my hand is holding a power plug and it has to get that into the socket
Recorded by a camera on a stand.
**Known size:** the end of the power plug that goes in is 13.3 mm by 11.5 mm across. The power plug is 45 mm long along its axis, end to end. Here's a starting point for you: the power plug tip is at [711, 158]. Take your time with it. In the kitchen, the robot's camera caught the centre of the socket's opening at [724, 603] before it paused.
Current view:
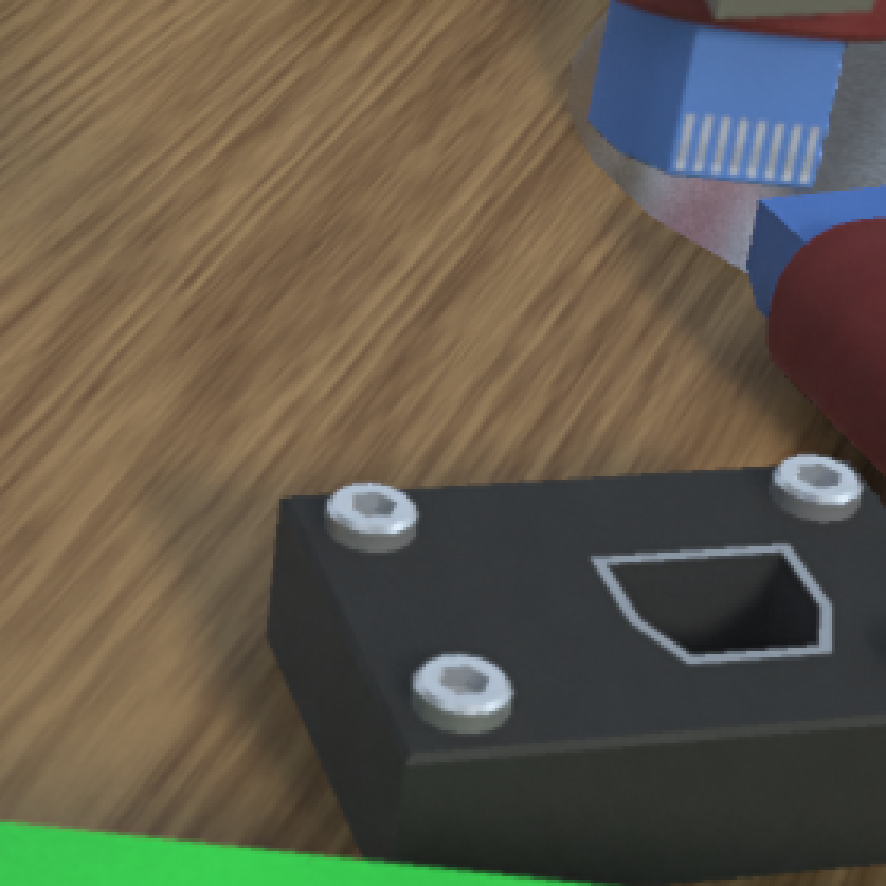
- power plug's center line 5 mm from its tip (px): [727, 80]
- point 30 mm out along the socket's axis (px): [794, 235]
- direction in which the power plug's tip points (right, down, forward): [-0.14, 0.93, 0.34]
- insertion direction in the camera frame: [-0.07, 0.86, 0.51]
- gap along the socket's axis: 40 mm
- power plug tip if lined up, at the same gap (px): [821, 95]
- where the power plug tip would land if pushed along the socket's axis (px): [620, 683]
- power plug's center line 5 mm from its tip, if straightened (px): [724, 85]
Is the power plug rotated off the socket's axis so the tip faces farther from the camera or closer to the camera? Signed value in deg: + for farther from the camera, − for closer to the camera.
-12
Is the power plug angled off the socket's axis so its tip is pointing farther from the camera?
no
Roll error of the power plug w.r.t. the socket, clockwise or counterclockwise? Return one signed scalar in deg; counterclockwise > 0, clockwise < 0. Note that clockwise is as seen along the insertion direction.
-6
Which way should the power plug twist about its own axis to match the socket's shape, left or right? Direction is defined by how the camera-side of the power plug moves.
right
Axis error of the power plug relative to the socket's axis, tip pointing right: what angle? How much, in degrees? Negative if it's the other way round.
-2
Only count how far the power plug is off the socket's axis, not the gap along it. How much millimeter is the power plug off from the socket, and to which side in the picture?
6 mm to the left
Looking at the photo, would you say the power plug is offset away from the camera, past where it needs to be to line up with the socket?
No
